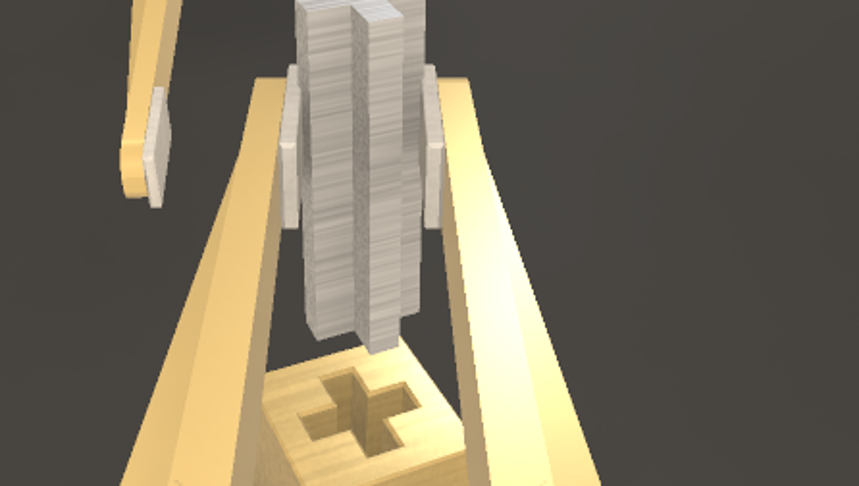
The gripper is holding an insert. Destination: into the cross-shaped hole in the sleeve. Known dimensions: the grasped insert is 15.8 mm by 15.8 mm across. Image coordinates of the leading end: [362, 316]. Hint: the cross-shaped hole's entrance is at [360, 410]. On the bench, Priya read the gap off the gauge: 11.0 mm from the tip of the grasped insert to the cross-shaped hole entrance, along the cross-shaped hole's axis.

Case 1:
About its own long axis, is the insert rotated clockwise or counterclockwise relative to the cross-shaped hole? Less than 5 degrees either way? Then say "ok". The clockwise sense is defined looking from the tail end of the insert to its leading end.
ok
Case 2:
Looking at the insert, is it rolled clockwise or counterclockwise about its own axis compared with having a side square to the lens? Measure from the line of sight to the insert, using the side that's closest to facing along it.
counterclockwise
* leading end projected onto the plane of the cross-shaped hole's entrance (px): [360, 375]
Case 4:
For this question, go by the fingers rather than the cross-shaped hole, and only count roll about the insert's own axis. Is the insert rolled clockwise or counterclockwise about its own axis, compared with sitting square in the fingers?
counterclockwise
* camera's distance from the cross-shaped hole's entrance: 17.0 cm
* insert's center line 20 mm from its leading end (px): [362, 200]
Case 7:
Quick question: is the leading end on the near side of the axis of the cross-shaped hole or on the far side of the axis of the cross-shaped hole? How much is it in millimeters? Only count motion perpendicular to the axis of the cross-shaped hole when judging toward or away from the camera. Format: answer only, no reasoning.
far side, 7 mm
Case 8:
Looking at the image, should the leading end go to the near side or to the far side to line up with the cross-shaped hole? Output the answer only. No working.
near side
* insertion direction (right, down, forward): [-0.04, 0.90, 0.44]
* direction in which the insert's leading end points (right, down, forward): [0.01, 0.90, 0.44]
